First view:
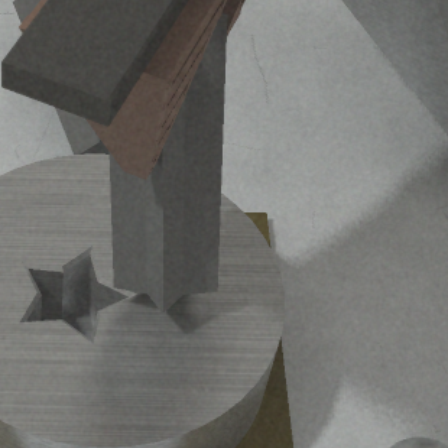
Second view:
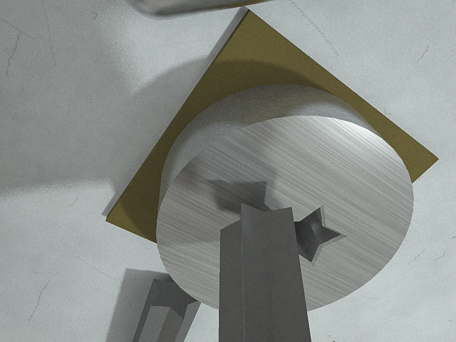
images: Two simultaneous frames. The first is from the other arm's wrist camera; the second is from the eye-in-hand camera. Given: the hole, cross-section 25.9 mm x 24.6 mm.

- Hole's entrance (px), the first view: (72, 293)
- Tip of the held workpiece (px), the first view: (166, 279)
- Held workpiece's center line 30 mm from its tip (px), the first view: (166, 171)
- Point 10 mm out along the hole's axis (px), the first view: (74, 267)
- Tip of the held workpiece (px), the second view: (260, 225)
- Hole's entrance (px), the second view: (304, 238)
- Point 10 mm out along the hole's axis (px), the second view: (312, 259)
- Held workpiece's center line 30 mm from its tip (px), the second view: (267, 321)
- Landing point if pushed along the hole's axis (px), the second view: (256, 211)
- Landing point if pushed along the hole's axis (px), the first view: (163, 297)

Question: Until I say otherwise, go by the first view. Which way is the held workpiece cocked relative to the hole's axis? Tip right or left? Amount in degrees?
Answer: Right, 5.8°

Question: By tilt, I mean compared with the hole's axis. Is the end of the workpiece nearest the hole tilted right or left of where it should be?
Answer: right

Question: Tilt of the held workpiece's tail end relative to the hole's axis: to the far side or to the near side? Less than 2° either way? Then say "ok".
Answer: Far side

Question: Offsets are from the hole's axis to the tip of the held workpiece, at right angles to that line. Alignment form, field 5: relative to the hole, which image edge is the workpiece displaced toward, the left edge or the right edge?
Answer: Right edge

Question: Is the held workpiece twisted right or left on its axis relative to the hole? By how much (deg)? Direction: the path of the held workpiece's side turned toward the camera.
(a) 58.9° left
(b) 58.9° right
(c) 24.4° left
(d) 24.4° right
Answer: c

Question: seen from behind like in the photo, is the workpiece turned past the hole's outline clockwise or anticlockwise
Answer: clockwise

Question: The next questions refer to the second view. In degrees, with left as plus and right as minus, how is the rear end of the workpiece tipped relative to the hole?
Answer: +9.4°

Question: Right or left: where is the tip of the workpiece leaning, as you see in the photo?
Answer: right
